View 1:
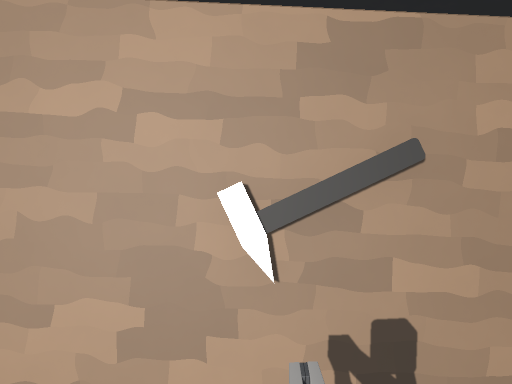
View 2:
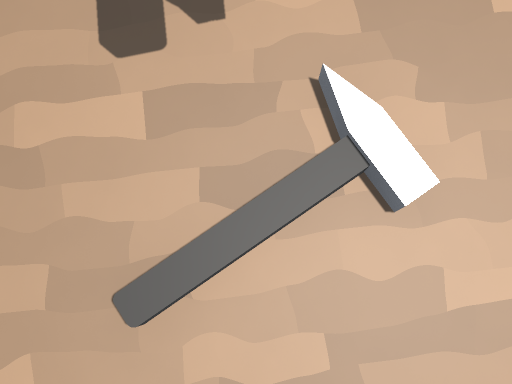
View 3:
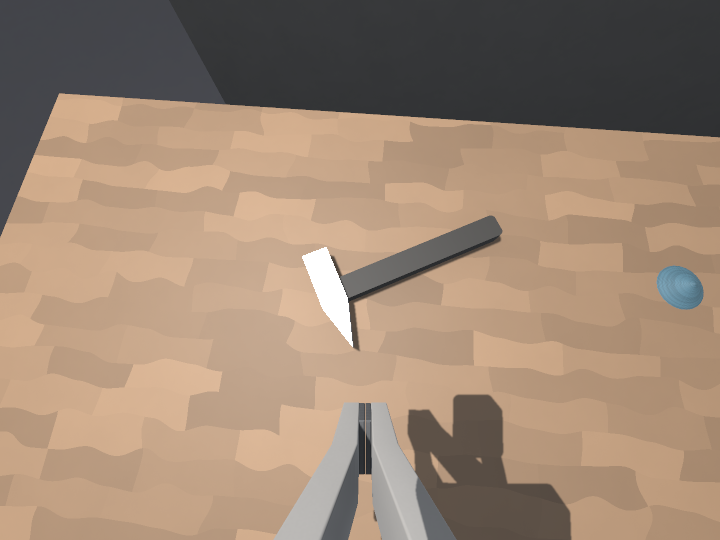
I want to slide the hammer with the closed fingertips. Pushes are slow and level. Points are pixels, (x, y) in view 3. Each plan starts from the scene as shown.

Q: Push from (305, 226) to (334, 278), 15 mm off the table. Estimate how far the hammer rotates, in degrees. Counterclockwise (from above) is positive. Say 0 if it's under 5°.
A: 0

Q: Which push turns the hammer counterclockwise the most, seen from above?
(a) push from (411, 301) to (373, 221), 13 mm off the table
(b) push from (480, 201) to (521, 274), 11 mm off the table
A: (a)
